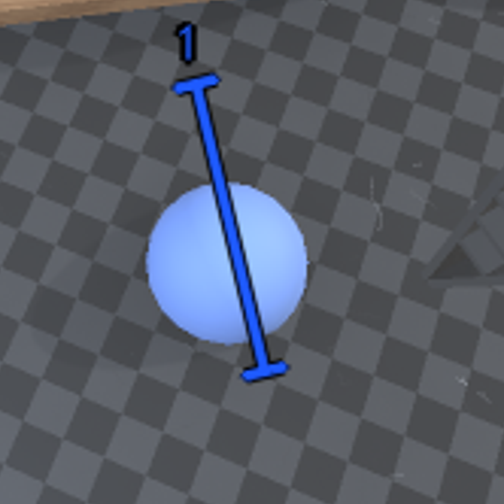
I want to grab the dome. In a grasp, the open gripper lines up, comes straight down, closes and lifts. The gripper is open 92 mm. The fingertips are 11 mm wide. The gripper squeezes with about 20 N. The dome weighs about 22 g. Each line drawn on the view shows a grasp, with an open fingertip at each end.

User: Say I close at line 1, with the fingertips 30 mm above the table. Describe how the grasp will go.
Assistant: The fingers miss it, and close on air.
